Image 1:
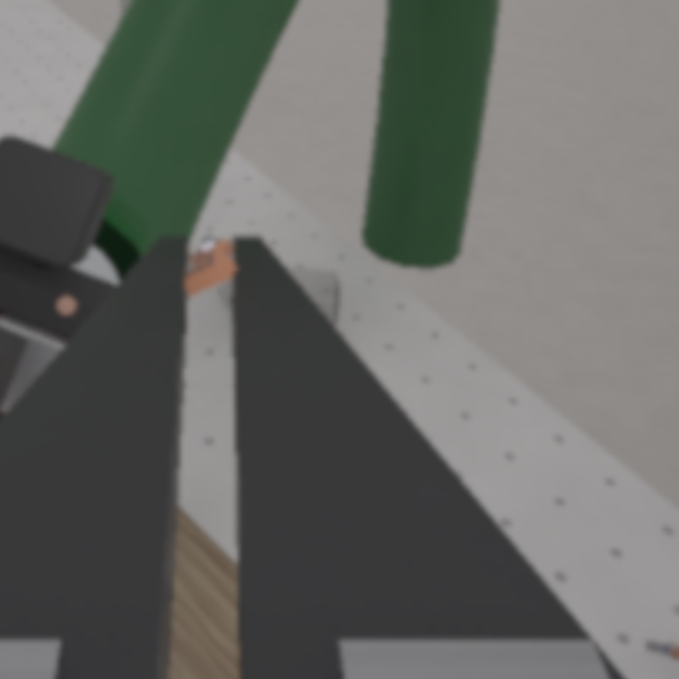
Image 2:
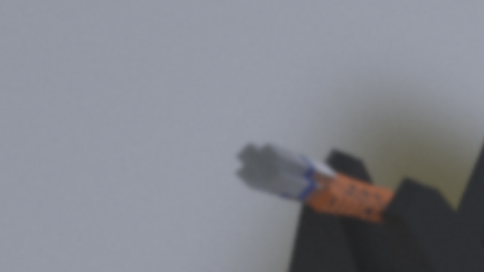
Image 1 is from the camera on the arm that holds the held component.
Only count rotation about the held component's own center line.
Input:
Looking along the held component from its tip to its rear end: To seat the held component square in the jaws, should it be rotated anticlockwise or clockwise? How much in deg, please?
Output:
Anticlockwise, 24.4°
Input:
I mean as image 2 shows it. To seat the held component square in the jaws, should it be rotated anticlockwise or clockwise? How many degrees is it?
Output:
Anticlockwise, 24.4°
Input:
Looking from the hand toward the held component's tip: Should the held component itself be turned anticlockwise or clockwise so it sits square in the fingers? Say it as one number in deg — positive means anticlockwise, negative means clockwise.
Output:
-24.4
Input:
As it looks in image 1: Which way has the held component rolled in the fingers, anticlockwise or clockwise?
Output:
Anticlockwise
